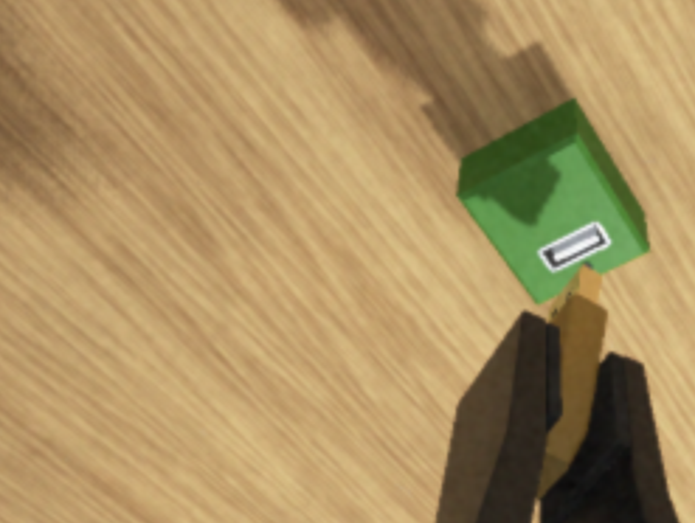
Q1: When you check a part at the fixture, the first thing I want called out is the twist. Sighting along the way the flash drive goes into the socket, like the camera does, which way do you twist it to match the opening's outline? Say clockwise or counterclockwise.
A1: clockwise

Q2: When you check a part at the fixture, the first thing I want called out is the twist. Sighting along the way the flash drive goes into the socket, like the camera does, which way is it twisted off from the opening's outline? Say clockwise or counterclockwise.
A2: counterclockwise

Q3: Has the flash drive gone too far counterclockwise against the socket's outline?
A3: Yes

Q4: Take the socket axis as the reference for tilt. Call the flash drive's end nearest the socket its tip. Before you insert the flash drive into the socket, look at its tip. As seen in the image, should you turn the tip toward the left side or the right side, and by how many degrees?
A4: The left side, 9.4 degrees

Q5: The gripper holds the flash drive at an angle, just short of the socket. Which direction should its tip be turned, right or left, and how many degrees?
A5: Left, 9.4 degrees
